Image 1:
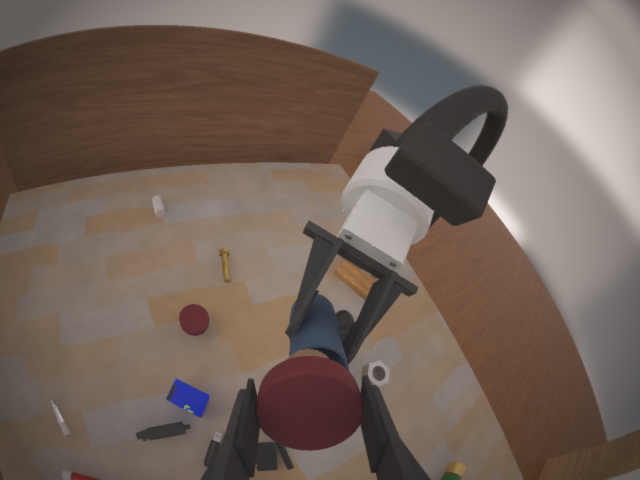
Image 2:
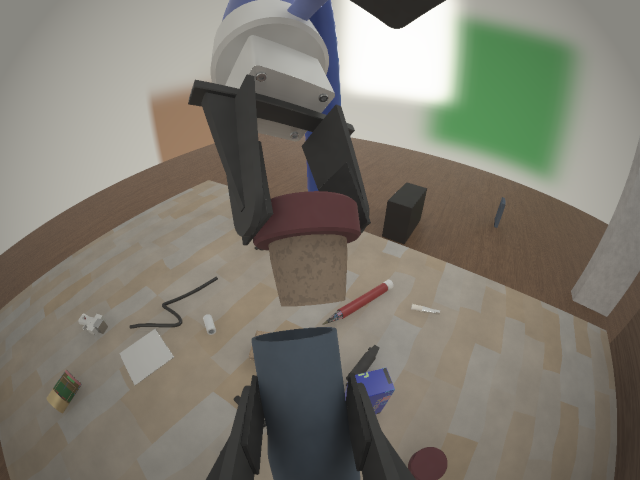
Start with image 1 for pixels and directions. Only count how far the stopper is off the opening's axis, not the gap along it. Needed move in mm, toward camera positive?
-7.8 mm
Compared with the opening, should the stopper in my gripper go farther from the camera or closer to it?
It should go farther from the camera.
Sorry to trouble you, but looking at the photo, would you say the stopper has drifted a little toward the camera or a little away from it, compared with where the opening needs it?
toward
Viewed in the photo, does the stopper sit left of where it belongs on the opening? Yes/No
Yes
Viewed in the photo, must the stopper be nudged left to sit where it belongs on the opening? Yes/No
No
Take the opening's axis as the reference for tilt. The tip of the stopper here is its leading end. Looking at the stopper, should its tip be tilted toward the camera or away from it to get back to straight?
toward
